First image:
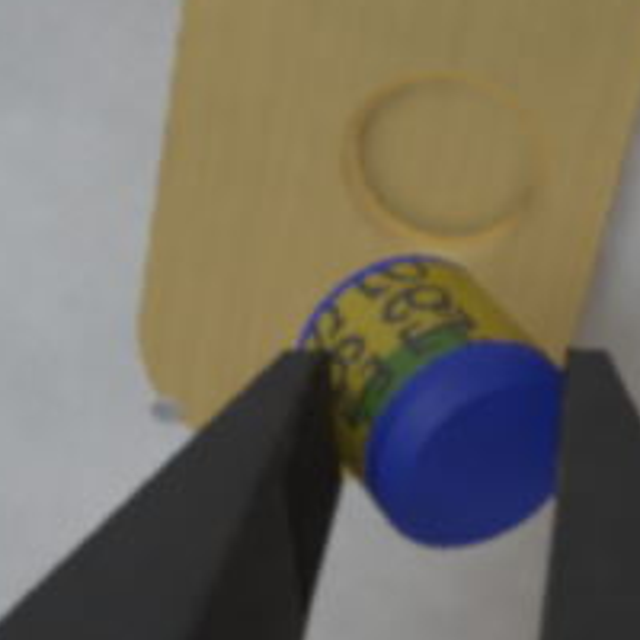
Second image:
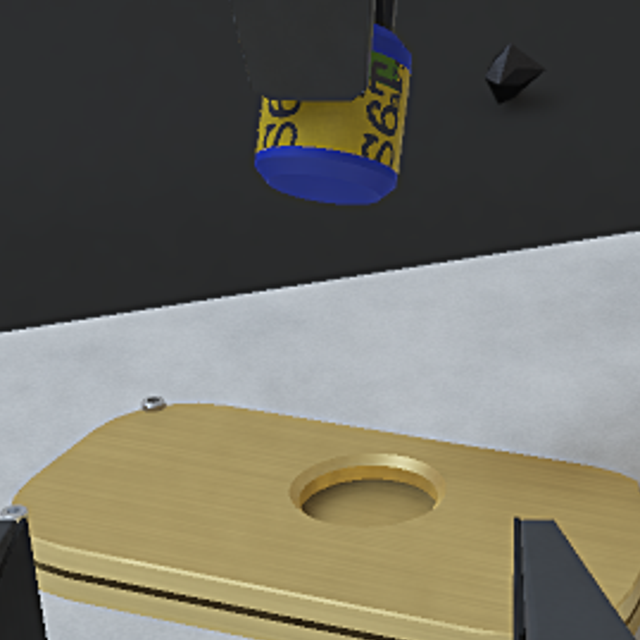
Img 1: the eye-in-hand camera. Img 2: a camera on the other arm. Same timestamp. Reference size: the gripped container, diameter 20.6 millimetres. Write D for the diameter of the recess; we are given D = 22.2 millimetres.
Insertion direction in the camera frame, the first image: [0.00, -0.54, 0.84]
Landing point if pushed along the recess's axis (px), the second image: (338, 488)
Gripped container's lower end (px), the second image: (323, 189)
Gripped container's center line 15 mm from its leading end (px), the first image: (454, 421)
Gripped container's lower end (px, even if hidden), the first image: (385, 340)
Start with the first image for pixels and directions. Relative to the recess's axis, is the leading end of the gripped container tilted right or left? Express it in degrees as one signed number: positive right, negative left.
-32
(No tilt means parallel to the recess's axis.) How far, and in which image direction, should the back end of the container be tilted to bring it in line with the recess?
32° to the left
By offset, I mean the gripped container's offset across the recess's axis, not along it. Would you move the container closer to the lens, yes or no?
No
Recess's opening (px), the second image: (368, 488)
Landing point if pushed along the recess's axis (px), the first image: (439, 133)
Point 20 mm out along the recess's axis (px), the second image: (363, 373)
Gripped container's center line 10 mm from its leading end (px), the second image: (332, 121)
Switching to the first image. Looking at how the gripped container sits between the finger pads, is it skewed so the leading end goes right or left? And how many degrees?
32° left
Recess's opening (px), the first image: (444, 169)
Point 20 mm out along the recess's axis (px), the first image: (425, 246)
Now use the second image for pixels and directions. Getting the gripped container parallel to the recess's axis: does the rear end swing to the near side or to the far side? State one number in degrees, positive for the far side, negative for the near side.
-31
